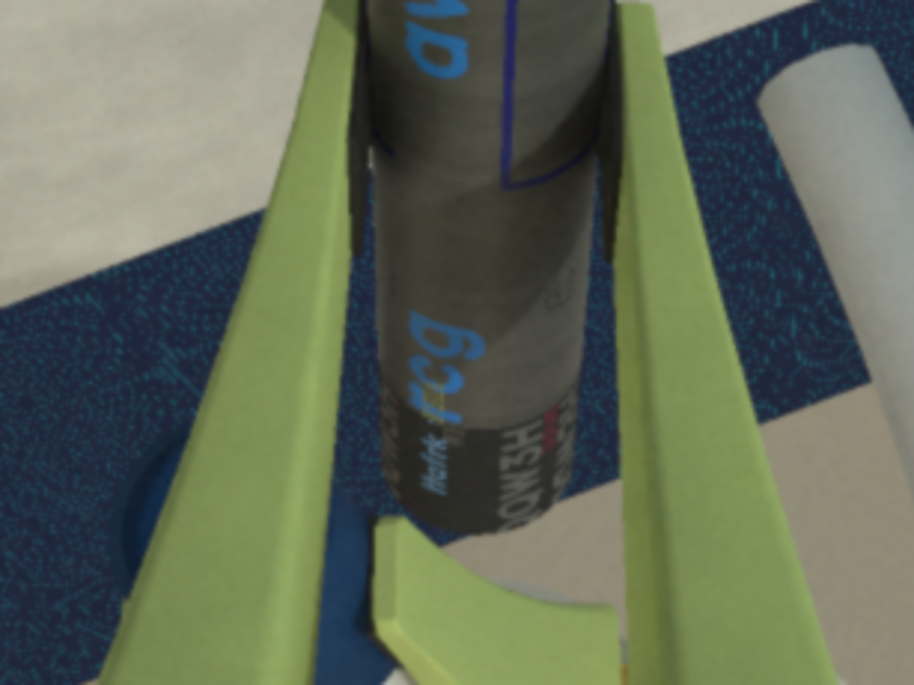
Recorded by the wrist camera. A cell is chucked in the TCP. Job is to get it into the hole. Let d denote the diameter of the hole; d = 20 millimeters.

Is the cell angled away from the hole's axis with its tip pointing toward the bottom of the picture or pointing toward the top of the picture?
down

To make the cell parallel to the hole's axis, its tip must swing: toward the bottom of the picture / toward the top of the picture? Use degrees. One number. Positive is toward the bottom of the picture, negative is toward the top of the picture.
-20

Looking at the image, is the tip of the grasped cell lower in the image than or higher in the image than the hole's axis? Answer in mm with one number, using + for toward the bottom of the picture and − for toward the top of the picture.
-4.4

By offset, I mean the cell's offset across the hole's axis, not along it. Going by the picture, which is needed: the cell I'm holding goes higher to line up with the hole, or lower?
lower

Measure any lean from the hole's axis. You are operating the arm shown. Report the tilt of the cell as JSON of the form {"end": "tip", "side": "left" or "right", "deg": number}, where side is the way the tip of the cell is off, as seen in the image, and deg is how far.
{"end": "tip", "side": "left", "deg": 10}

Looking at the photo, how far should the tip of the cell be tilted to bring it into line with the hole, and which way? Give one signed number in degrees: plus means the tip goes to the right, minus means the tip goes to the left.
10°

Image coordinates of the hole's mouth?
(220, 523)

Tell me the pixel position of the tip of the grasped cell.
(477, 456)

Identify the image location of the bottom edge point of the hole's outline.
(213, 627)

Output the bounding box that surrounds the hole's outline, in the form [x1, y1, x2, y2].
[121, 424, 320, 627]

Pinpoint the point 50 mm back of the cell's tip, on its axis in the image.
(487, 61)

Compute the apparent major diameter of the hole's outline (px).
213 px

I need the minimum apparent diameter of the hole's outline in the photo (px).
189 px

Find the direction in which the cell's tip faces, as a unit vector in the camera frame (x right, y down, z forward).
[-0.02, 0.75, 0.67]

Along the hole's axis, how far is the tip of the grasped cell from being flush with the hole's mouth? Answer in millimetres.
3.4 mm
